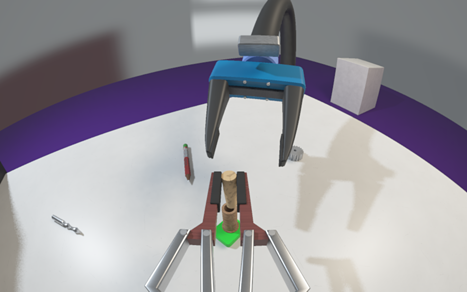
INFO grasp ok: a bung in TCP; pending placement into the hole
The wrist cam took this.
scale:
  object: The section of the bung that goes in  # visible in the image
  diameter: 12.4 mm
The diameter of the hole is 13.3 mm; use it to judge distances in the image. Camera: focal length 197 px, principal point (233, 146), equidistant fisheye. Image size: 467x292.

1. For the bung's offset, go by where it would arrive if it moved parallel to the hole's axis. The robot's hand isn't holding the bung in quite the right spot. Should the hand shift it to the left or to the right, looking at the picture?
It should shift it to the left.
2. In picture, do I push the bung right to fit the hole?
No
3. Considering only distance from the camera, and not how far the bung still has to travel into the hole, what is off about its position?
It is too close to the camera
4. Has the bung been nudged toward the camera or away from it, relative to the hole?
Toward it
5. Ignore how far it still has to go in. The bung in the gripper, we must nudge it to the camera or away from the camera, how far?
Away from the camera, 27 mm.
